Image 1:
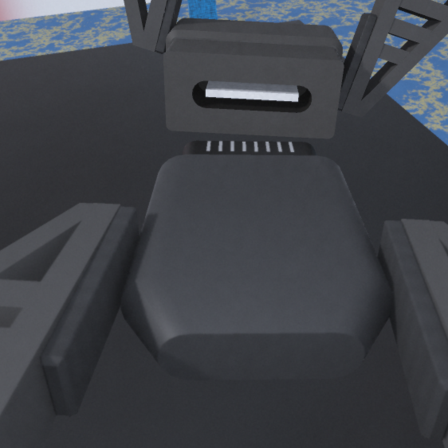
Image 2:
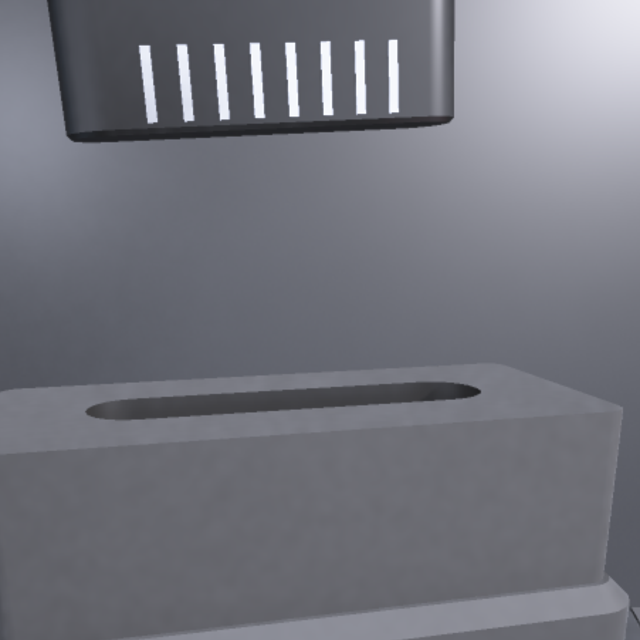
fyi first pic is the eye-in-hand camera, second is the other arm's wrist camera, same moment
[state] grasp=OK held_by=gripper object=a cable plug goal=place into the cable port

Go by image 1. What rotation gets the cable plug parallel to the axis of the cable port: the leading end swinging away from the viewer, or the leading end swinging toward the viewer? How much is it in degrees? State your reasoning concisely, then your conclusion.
If it were straight, the cable plug would be seen about 27° from end-on
It's seen about 27° from end-on
Its rear end leans 27 - 27 = 0°
Final answer: 0°
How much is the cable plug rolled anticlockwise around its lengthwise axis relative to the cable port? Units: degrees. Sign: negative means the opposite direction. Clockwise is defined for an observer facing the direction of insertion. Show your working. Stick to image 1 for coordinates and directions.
Across its leading end, its midline runs from (183,153) to (313,154)
Matched to the cable port, that would run from (183,151) to (313,155)
So it's rolled about 1° anticlockwise
Final answer: +1
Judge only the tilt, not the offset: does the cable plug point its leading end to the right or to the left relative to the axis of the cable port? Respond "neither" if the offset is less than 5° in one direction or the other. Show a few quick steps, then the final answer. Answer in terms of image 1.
Leading end at (249,153)
30 mm back along its center line: (257,276)
If it were straight, that would be at (243,277)
The difference has a component of 13.2 px to the right
At about 9.12 px/mm, that's 13.2 / 9.12 = 1.4 mm
Its rear end leans asin(1.4 / 30) = 3° that way, so its leading end points to the left
Final answer: neither
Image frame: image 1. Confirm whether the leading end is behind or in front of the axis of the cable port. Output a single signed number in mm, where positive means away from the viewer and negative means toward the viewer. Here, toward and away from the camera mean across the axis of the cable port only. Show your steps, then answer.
Image 1: leading end at (249,153), cable port at (252,97)
Image 2: leading end at (268,131), cable port at (290,399)
Let g be the gap along the axis, d the offset away from image 1's camera, and s the offset to the right in image 1
s ≈ 0.0 mm
In image 1 it looks 9.4 mm out along the axis: 0.35 g + 0.94 d = 9.4
In image 2 it looks 14.8 mm out along the axis: 0.98 g + 0.2 d - 0.04 s = 14.8
Solving: g = 14.1 mm, d = 4.7 mm
Final answer: +4.7
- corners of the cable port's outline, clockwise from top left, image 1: (192,80), (312,86), (309,113), (192,107)
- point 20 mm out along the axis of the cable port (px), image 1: (250,143)
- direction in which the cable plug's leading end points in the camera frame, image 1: [-0.04, -0.46, 0.88]
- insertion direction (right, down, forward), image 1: [0.01, -0.47, 0.88]
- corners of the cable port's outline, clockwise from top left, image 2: (88,401), (456,379), (494,396), (87,422)
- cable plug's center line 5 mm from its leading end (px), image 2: (261,30)
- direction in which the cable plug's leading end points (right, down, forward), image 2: [0.06, 0.93, 0.35]
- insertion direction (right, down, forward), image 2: [0.01, 0.94, 0.33]
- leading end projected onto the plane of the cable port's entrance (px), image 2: (274,383)
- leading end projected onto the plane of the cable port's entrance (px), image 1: (250,120)
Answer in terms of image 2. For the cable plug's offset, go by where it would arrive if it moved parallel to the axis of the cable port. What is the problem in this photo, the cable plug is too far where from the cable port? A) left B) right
A
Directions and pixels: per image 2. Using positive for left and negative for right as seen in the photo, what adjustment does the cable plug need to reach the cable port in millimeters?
-1.0 mm
